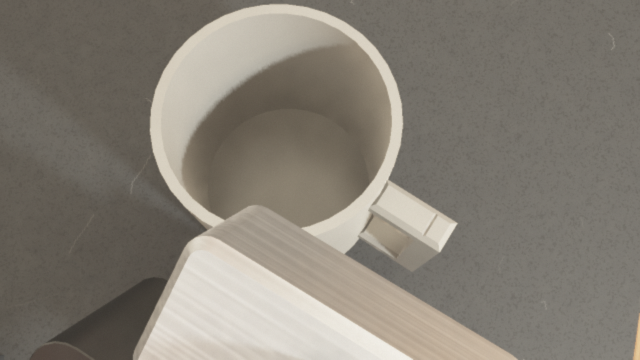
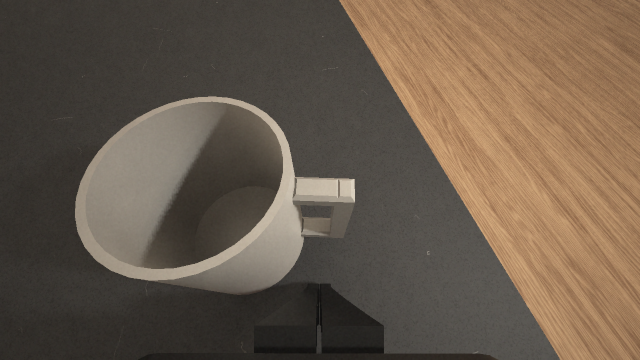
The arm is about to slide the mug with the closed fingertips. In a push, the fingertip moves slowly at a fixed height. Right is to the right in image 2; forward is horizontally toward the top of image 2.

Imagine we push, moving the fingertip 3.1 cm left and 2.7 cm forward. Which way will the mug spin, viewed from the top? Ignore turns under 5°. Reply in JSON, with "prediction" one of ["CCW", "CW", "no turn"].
{"prediction": "no turn"}
